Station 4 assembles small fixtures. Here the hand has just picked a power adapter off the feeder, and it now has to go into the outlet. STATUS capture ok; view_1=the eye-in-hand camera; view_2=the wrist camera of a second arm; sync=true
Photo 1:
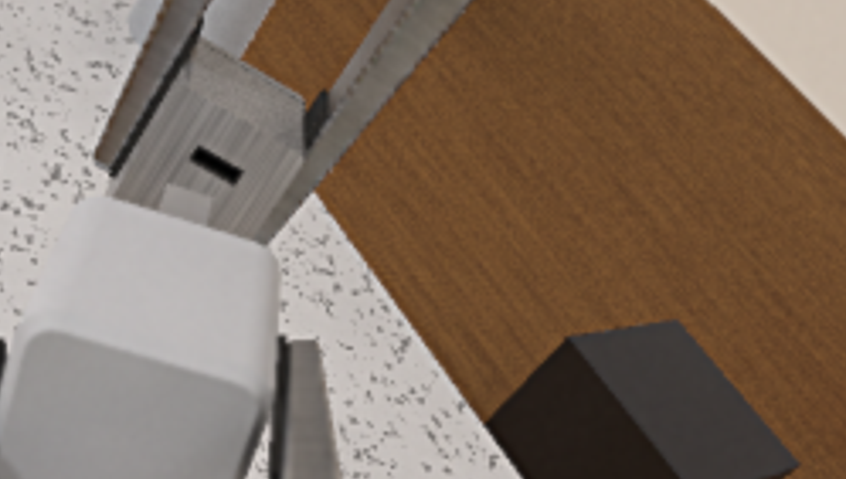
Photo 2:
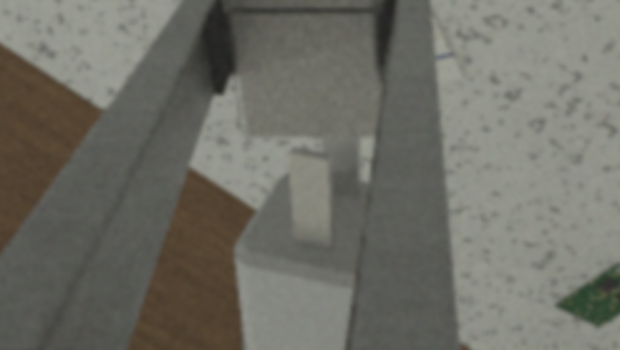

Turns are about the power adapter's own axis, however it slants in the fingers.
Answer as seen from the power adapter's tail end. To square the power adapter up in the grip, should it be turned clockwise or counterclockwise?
counterclockwise
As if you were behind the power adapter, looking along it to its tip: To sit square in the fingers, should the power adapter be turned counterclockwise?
yes
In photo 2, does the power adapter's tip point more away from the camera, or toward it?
toward
